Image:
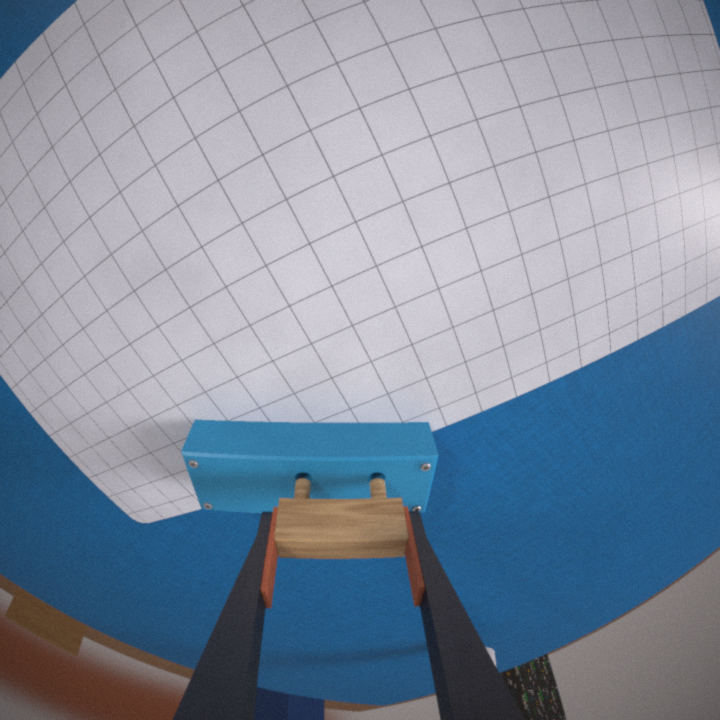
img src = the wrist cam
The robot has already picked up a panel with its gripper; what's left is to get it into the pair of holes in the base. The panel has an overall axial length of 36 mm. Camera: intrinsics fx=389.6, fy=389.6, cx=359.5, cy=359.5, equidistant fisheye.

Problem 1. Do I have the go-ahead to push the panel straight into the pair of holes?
Yes. It's lined up and straight, so push it straight in.
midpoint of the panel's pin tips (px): (340, 482)
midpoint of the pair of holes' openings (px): (340, 478)
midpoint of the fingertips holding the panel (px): (340, 517)
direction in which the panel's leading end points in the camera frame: [-0.05, -0.50, 0.86]
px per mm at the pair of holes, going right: 2.2
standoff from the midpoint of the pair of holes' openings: 2.6 mm
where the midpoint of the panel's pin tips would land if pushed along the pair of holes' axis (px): (340, 478)
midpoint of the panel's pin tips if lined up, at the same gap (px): (340, 482)
